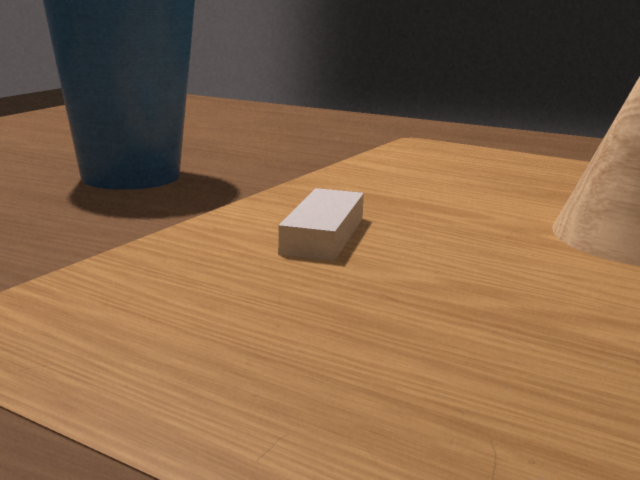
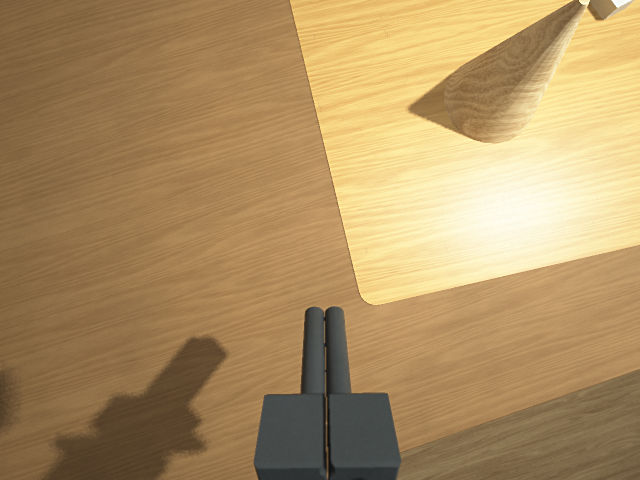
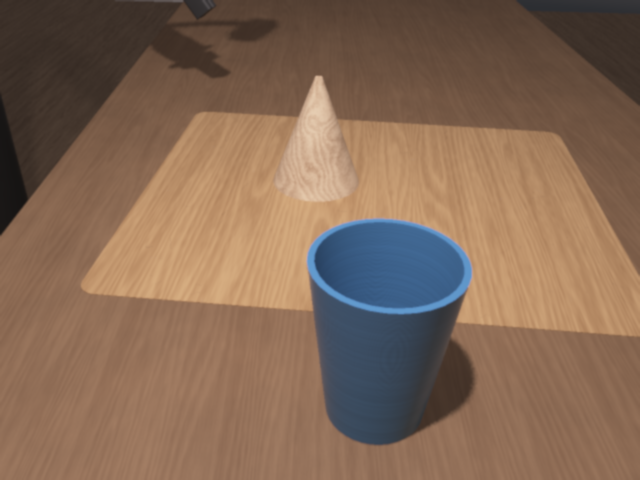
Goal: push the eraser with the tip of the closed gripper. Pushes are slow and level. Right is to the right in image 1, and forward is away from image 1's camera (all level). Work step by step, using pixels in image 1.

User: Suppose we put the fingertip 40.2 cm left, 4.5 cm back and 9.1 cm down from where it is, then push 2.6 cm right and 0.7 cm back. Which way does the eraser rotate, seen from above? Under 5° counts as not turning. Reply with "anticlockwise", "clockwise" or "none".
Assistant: Center of mass: [323, 221]
Path: [244, 222] to [303, 229]
Looking along the push, its line passes 1.9 cm right of the center of mass.
Pushing on the right turns it counterclockwise.
Answer: anticlockwise
